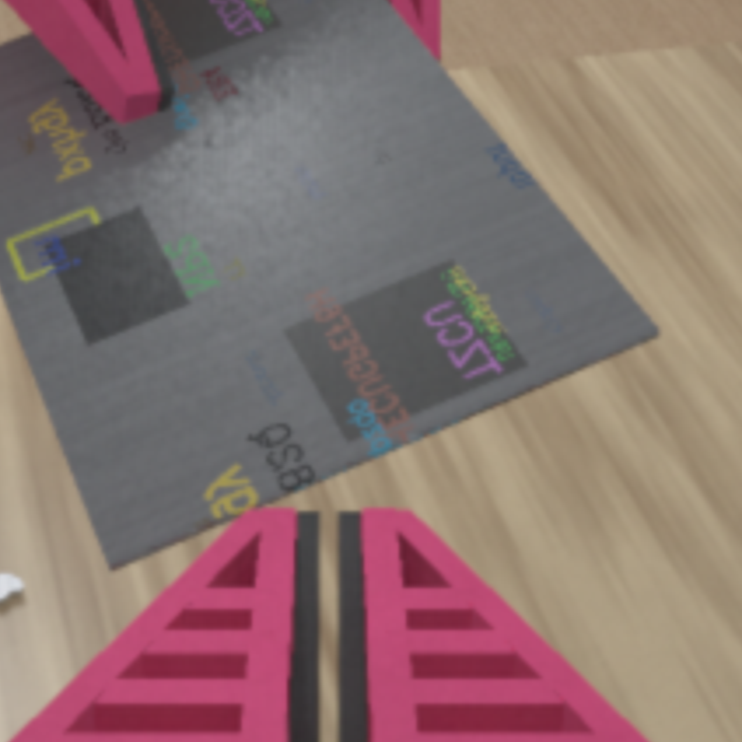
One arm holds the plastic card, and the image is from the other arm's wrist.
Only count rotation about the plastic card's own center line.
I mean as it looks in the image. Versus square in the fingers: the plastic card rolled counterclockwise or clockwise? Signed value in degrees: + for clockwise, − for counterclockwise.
-17.0
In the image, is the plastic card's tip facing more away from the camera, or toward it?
toward
